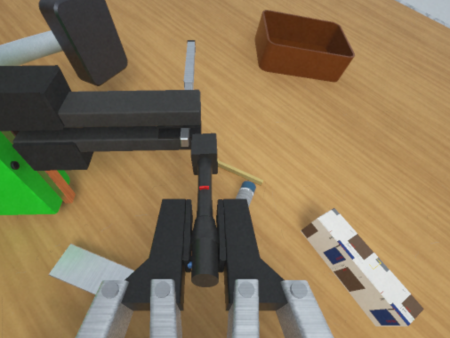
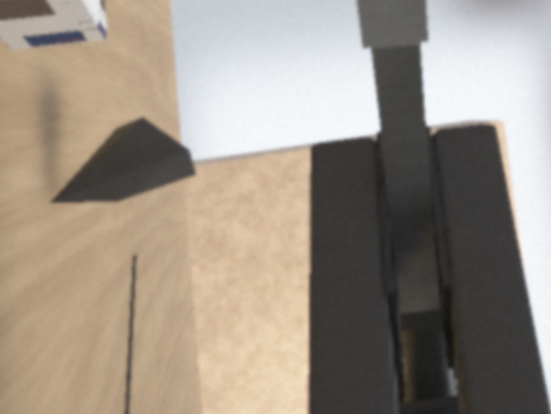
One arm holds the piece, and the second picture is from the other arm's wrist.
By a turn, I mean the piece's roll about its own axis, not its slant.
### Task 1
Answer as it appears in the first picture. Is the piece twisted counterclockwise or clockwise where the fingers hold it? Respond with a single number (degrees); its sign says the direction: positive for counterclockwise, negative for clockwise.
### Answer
4
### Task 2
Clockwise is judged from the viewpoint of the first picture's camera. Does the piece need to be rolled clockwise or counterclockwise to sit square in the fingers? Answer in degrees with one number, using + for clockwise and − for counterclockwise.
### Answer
4
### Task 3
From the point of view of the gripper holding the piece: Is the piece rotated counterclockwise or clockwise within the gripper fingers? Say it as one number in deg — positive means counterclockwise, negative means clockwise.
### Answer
4
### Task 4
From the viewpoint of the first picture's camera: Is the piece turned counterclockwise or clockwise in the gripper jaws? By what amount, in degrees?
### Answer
4 degrees counterclockwise
